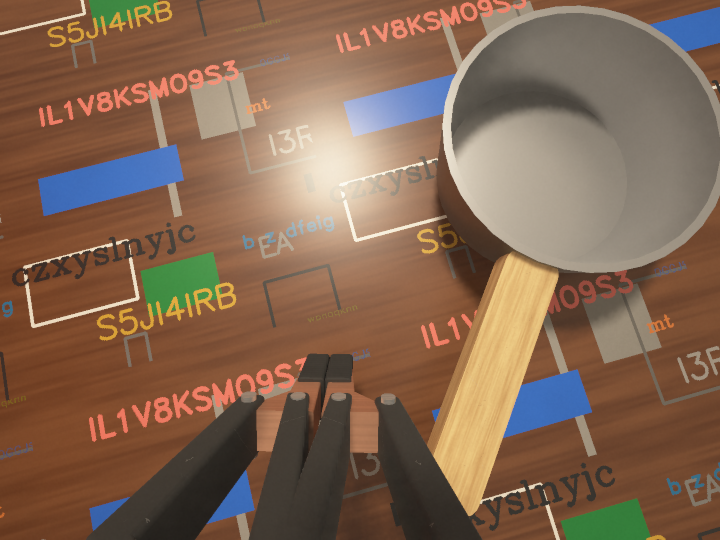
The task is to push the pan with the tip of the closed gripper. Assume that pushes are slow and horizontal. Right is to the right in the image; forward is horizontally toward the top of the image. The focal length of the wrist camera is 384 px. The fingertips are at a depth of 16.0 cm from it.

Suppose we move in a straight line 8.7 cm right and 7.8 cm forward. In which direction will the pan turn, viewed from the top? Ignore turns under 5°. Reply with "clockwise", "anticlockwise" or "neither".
neither

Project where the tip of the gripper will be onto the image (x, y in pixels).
(527, 191)

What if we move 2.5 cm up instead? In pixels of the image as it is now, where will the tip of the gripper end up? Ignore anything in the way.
(324, 380)

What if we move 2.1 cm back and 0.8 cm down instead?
(330, 421)
